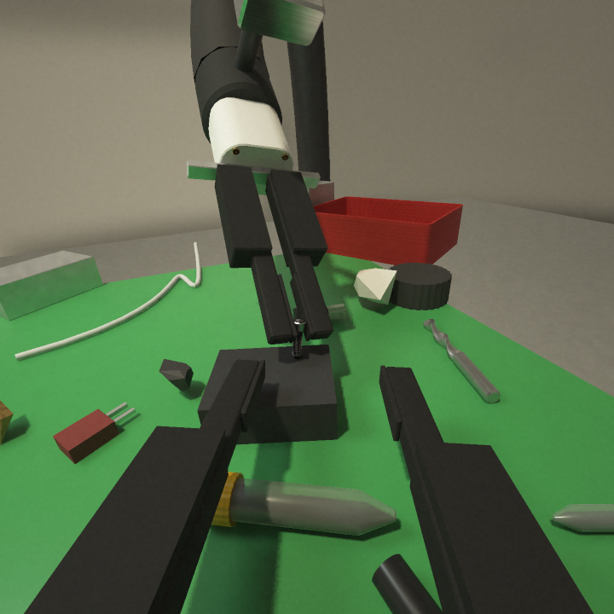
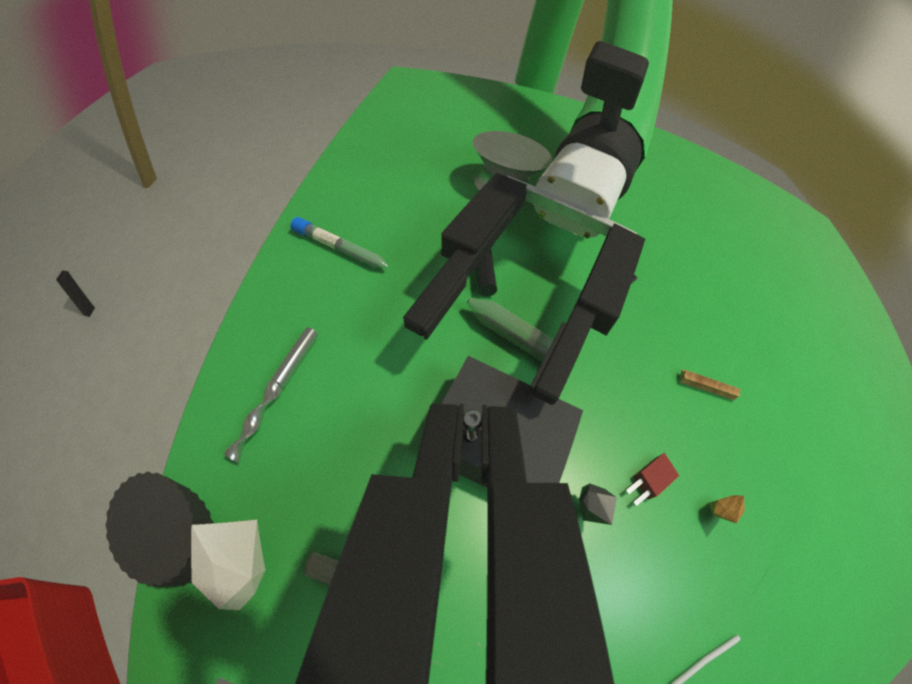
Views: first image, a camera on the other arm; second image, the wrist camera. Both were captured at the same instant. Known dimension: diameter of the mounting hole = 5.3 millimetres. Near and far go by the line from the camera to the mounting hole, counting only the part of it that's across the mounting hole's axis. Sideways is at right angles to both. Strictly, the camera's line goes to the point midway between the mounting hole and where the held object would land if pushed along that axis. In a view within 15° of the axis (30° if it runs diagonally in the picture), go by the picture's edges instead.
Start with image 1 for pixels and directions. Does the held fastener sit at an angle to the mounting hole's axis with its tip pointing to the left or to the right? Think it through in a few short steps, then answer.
Tip at (296, 354)
20 mm back along its center line: (299, 322)
If it were straight, that would be at (294, 323)
The difference has a component of 5.4 px to the right
At about 1.85 px/mm, that's 5.4 / 1.85 = 2.9 mm
Its rear end leans asin(2.9 / 20) = 8° that way, so its tip points to the left
Answer: left
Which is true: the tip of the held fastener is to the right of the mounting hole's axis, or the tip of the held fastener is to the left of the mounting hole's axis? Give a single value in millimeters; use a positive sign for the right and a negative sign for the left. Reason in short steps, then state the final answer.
Tip at (296, 354), mounting hole at (298, 356)
Gap along the axis ≈ 2.0 mm
Pushed straight in, it lands at (296, 357)
Its miss has a component of 1.6 px to the left
Scale that way ≈ 1.76 px/mm
Offset = 1.6 / 1.76 = 0.9 mm
Answer: -0.9
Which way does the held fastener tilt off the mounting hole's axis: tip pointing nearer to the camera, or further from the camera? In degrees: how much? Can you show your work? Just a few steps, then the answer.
Tip at (296, 354)
20 mm back along its center line: (299, 322)
If it were straight, that would be at (294, 323)
The difference has a component of 1.3 px further from the camera
At about 0.91 px/mm, that's 1.3 / 0.91 = 1.4 mm
Its rear end leans asin(1.4 / 20) = 4° that way, so its tip points nearer to the camera
Answer: 4° nearer
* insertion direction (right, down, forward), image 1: [0.05, 0.89, 0.45]
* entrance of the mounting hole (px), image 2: (468, 436)
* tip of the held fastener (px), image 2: (471, 435)
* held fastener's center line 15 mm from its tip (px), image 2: (472, 423)
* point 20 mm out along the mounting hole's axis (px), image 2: (477, 420)
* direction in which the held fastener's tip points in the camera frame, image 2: [0.02, 0.54, 0.84]
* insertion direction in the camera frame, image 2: [-0.14, 0.54, 0.83]
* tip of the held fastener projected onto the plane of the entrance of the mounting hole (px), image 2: (471, 436)
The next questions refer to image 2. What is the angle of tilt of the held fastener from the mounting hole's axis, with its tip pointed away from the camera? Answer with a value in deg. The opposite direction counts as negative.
5
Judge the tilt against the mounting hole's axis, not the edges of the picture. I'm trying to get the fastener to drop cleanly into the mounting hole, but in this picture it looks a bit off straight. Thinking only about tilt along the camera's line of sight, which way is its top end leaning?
Toward the camera
